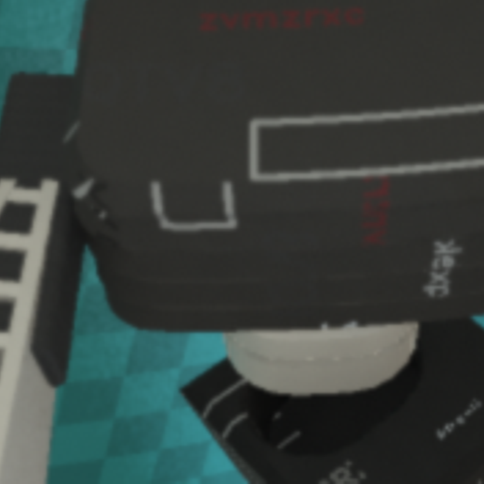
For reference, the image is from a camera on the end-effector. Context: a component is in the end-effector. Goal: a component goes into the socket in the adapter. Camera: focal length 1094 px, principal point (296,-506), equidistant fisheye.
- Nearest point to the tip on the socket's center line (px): (320,353)
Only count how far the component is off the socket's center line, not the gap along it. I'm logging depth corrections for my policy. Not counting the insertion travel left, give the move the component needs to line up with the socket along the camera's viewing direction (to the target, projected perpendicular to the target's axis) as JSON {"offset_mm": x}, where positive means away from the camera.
{"offset_mm": -2.6}
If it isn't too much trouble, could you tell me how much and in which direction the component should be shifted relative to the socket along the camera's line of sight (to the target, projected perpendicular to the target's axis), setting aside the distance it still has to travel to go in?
2.6 mm toward the camera
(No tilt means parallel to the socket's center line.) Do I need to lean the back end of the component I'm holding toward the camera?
No.
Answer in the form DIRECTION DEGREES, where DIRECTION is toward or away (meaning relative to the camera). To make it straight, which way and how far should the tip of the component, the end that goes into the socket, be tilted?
toward 5
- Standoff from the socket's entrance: 9.8 mm
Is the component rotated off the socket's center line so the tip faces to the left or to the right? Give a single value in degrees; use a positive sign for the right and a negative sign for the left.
-8
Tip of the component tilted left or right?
Left
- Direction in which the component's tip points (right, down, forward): [0.03, 0.93, 0.37]
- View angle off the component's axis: 24°
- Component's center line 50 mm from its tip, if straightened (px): (240,143)
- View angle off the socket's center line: 26°
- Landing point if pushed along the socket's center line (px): (331,363)
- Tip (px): (320,336)
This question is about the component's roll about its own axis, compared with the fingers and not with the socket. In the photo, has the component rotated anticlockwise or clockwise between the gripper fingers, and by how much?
It has rotated 2° anticlockwise between the fingers.
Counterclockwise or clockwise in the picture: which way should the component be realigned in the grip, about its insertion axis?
clockwise
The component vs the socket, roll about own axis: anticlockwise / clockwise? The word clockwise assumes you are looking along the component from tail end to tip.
Clockwise
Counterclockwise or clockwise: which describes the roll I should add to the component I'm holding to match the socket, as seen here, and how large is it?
Counterclockwise, 37°.
